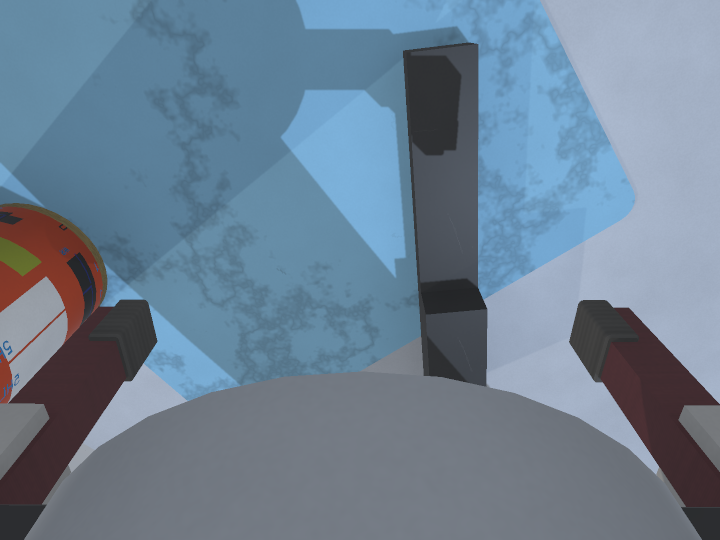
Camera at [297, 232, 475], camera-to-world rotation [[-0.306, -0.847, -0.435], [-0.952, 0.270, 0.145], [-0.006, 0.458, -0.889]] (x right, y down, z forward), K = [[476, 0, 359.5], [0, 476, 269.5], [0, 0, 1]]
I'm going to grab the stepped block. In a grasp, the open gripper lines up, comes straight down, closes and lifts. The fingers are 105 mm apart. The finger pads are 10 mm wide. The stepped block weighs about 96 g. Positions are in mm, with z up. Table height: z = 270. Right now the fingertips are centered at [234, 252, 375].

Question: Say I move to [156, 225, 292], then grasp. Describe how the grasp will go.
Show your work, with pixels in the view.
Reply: Open fingertips: [355, 340] and [579, 340]
Their height above the table: 22 mm
Way in: clear.
The fingers overlap it by 14 mm from their tips.
Width at the pads: 27 mm
Once gripped, the pads press on it about 5° from head-on.
Weight: about 96 g
Center of mass: [448, 286], 25 mm horizontally from the middle of where it's gripped
The pads can hold that.
Answer: It's held firmly, and lifts cleanly.

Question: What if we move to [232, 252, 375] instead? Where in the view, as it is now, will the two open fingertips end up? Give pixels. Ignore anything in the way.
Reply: [156, 325] and [573, 326]

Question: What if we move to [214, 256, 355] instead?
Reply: [200, 339] and [542, 339]
